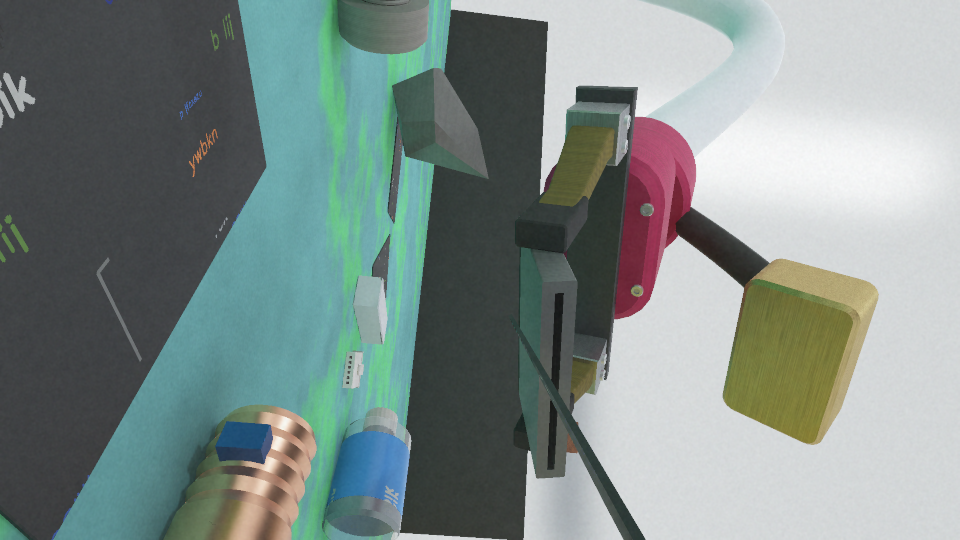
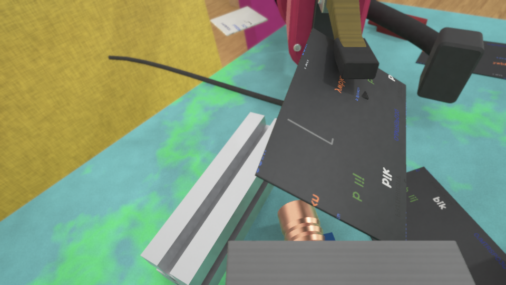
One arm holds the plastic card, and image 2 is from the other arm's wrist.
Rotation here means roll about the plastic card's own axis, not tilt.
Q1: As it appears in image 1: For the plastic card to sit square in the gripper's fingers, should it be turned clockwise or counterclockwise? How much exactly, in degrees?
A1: Clockwise, 27 deg
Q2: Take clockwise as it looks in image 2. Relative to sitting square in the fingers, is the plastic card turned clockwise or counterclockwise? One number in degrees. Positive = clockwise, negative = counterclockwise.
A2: 27
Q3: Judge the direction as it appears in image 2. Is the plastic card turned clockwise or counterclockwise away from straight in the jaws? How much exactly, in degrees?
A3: Clockwise, 27 deg
